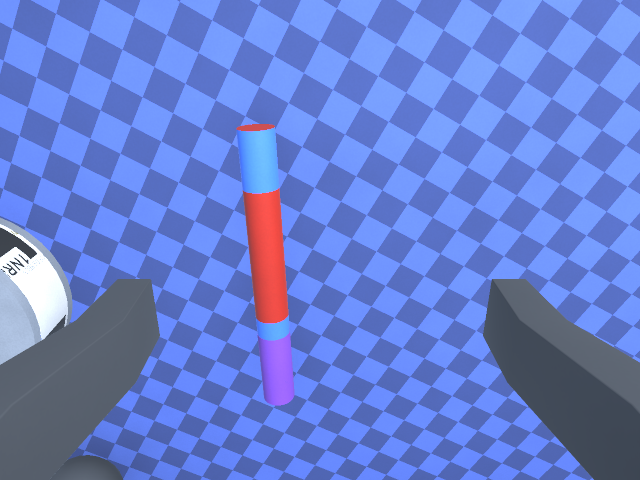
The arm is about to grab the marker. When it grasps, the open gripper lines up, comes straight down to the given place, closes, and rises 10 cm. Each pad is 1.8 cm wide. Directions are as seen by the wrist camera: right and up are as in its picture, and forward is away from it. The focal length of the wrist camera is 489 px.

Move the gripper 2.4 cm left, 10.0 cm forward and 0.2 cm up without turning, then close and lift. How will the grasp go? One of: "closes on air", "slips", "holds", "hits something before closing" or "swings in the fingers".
holds
